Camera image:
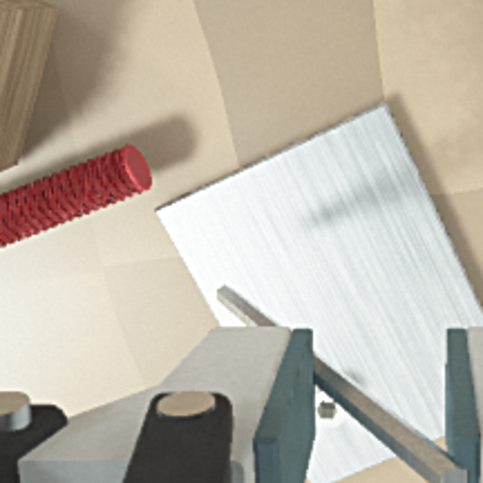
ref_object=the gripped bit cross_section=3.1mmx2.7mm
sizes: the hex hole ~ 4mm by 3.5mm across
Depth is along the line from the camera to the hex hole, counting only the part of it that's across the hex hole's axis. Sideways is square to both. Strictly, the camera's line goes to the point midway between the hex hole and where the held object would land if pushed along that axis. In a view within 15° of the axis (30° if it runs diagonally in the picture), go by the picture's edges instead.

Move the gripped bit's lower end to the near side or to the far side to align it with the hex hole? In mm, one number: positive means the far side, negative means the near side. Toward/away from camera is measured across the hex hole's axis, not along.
+18.3
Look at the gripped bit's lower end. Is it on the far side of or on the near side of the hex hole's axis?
Near side
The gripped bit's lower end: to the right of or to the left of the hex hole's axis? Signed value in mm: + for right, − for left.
-21.5
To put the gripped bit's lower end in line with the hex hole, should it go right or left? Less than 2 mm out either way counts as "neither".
Right
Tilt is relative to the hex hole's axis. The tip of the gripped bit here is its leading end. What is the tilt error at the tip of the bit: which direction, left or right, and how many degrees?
Left, 24.9°
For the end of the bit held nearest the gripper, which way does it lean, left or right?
right
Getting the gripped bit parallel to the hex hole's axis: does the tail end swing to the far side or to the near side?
Far side
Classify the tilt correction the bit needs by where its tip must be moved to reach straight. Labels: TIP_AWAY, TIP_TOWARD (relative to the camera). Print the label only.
TIP_TOWARD
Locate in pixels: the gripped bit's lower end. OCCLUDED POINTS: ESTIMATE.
(224, 293)
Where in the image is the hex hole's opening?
(327, 410)
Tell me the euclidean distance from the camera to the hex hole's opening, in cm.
15.1 cm
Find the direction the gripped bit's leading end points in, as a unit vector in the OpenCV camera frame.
[-0.49, -0.20, 0.85]
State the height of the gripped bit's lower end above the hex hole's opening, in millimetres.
11.2
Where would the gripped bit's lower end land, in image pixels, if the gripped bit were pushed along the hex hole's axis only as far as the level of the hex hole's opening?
(239, 270)
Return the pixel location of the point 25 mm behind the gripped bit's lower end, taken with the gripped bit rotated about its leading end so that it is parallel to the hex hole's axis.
(180, 363)
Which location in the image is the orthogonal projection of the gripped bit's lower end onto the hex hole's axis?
(319, 443)
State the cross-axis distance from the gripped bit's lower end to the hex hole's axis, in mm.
28.2
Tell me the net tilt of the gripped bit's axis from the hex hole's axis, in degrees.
28.7
